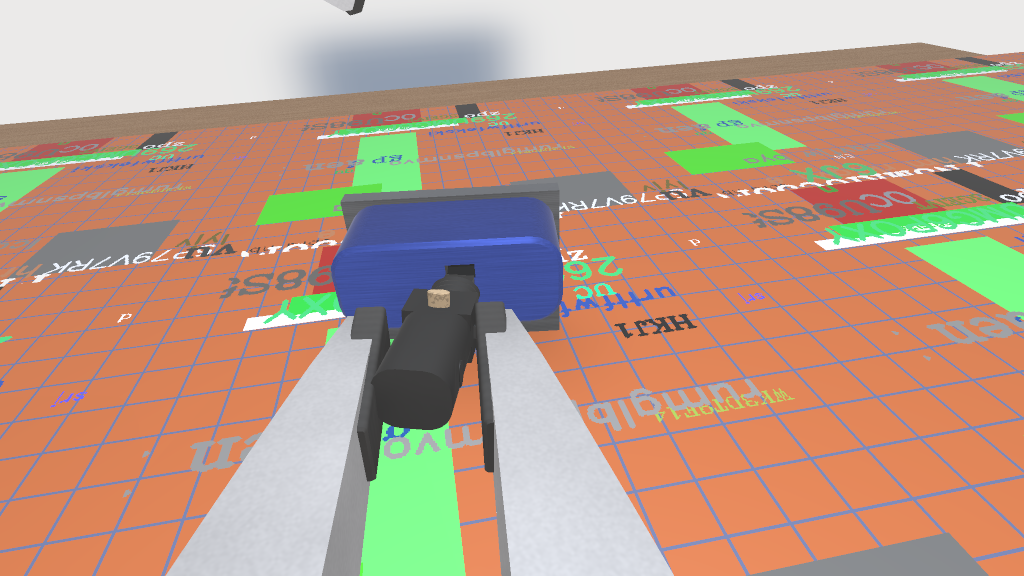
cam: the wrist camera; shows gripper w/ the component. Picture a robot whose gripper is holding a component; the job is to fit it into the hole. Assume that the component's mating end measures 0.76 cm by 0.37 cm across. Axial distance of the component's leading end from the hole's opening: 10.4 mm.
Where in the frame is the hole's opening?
(460, 271)

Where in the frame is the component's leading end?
(460, 281)

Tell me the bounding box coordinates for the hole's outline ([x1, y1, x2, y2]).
[444, 263, 475, 279]

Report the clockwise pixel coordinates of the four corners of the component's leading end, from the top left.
(445, 273), (474, 275), (474, 288), (446, 286)

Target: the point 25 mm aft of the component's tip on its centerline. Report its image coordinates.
(440, 329)

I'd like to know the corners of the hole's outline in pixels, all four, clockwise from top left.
(444, 265), (474, 263), (475, 277), (446, 279)

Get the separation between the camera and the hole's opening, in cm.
15.6 cm

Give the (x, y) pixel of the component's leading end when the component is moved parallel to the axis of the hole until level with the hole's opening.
(462, 261)

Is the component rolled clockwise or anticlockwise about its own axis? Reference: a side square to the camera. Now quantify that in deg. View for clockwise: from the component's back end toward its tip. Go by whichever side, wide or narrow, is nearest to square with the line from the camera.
21 degrees anticlockwise

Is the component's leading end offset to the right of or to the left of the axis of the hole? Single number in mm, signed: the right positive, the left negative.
+0.3

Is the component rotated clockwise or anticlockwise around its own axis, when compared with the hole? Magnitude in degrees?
4 degrees clockwise

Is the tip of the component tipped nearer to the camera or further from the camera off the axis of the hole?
Further

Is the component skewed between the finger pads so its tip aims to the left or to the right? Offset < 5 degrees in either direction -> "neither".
Right

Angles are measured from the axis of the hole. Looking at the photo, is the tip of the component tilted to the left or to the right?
To the right.

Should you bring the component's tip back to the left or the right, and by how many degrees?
The left, 8°

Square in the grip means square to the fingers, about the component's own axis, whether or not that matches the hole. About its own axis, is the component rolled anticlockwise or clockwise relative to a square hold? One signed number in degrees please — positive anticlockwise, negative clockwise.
-1

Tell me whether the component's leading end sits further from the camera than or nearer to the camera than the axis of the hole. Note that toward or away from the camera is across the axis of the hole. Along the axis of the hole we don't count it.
Nearer

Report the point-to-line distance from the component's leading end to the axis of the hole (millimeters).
3.4
